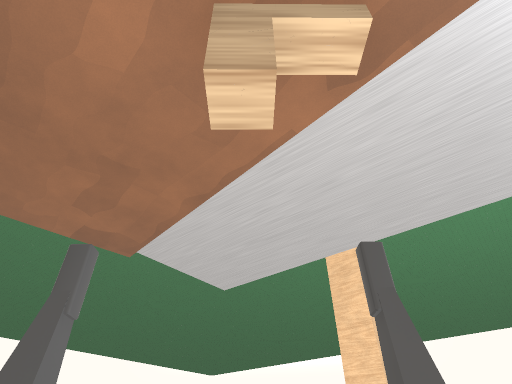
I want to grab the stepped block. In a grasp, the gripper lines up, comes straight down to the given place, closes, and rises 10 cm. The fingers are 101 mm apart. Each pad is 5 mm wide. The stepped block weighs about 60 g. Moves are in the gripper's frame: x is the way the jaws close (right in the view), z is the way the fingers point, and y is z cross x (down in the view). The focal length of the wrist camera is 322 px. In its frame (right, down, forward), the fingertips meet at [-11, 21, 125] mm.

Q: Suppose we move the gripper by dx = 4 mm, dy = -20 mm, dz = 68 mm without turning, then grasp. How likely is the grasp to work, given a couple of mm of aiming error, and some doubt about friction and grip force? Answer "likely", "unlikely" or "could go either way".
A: could go either way

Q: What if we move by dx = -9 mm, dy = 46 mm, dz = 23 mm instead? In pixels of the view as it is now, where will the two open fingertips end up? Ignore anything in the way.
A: [125, 251] and [311, 249]

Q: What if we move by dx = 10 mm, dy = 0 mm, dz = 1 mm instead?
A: [122, 245] and [380, 243]

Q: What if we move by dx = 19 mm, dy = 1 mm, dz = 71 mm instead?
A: [172, 129] and [363, 128]

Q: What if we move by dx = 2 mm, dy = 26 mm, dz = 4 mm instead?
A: [124, 267] and [345, 265]
